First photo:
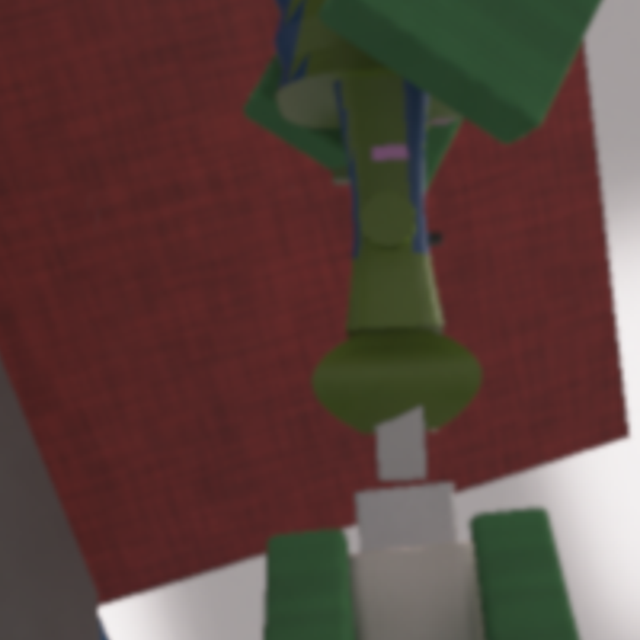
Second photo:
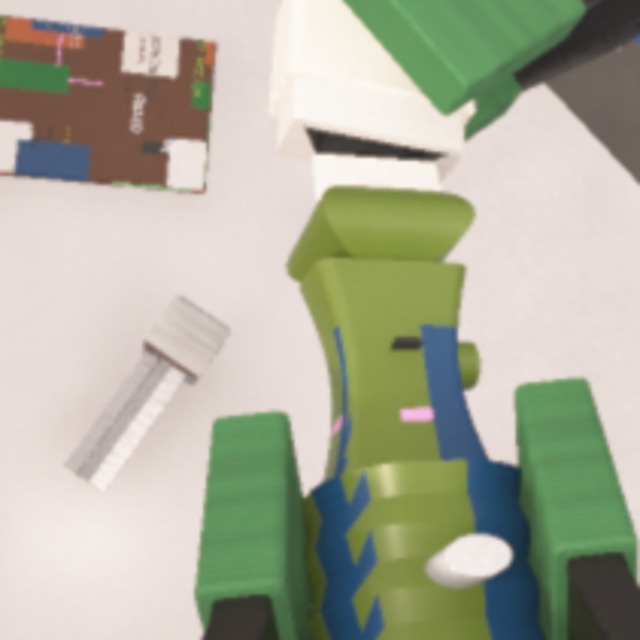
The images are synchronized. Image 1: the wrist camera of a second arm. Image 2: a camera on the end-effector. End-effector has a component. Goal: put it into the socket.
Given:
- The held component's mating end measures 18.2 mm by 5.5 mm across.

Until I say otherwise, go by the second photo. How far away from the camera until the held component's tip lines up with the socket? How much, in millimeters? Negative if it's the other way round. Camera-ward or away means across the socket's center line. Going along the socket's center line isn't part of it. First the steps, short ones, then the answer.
The second photo: tip at (369, 167), socket at (370, 153)
The first photo: tip at (402, 478), socket at (405, 497)
Let g be the gap along the axis, d the offset away from the second photo's camera, and s the offset to the right in the second photo
s ≈ 0.0 mm
In the second photo it looks 2.1 mm out along the axis: 0.86 g + 0.5 d = 2.1
In the first photo it looks 0.0 mm across the axis (right is positive): -0.96 d + 0.28 s = 0.0
Solving: g = 2.4 mm, d = 0.0 mm
Answer: 0.0
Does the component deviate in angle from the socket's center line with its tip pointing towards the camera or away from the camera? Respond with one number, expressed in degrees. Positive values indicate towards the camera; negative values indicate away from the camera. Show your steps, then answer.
If it were straight, the component would be seen about 60° from end-on
It's seen about 60° from end-on
Its tail end leans 60 - 60 = 0°
Answer: 0
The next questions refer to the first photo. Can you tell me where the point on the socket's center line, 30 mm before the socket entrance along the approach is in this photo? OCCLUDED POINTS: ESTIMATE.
(380, 261)
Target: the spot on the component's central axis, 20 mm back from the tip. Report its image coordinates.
(394, 315)
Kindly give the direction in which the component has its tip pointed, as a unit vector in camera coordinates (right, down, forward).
[0.05, 1.00, -0.08]
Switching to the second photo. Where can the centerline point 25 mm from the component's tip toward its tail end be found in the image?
(389, 329)
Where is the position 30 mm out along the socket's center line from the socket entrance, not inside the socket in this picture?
(363, 350)
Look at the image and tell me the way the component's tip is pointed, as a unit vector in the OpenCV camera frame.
[-0.14, -0.88, 0.45]
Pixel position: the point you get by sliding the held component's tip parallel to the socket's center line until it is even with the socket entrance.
(370, 153)
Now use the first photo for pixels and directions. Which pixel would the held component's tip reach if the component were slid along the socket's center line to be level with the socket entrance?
(405, 497)
